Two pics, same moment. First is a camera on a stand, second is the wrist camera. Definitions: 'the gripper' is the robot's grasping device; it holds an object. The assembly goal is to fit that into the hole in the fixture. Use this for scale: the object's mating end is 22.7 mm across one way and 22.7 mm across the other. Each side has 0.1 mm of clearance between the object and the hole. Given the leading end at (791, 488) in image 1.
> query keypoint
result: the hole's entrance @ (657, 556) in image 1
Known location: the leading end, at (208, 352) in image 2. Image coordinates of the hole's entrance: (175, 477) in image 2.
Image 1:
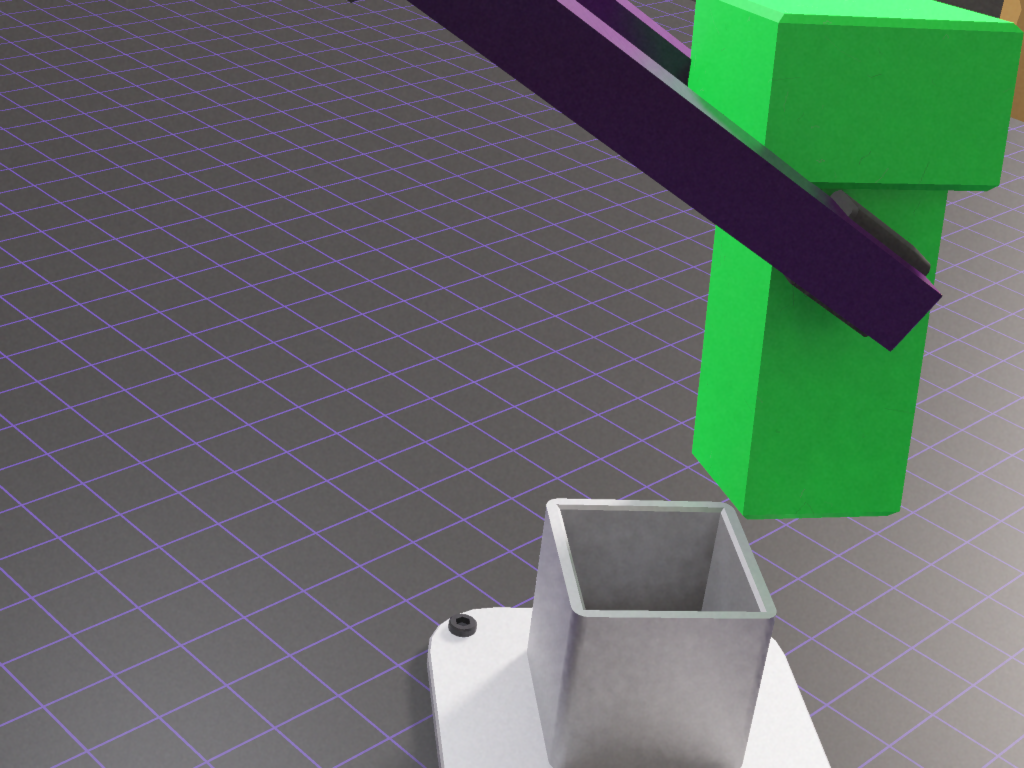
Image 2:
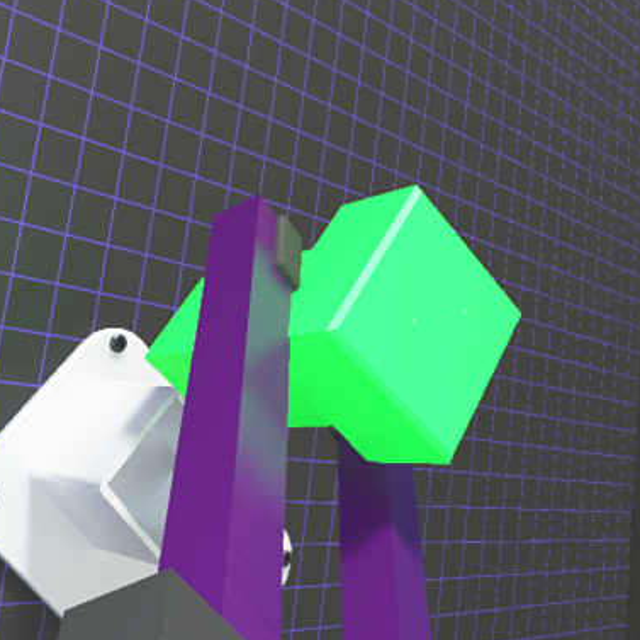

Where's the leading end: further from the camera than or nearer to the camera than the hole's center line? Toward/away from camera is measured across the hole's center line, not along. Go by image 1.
Further
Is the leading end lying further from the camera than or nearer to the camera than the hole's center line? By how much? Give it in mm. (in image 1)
21 mm further
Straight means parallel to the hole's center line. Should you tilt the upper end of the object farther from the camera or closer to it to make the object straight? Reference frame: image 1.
closer
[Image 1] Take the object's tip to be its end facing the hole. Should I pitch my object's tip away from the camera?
Yes.
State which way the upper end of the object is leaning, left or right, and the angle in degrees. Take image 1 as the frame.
Left, 4 degrees
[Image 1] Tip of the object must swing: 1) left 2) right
1
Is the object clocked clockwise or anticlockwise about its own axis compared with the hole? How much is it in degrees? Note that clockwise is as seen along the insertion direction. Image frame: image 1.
4° anticlockwise
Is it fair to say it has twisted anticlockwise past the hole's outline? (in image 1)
Yes
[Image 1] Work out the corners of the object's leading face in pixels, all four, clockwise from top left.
(701, 463), (831, 460), (887, 516), (747, 519)
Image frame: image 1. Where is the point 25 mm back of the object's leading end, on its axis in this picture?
(812, 320)
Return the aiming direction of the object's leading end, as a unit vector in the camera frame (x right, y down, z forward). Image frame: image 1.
[-0.06, 0.94, 0.33]
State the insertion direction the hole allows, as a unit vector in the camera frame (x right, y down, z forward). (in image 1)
[-0.10, 0.87, 0.48]
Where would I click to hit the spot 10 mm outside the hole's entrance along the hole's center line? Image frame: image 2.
(207, 483)
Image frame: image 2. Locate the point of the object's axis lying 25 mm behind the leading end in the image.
(278, 342)
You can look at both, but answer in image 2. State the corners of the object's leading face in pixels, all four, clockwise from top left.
(202, 284), (263, 346), (213, 421), (147, 357)
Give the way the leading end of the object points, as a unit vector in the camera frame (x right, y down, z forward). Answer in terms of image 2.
[-0.66, 0.18, 0.73]
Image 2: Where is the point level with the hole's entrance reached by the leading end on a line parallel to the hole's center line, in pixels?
(201, 351)
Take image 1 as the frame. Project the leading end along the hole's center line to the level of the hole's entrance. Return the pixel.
(788, 500)
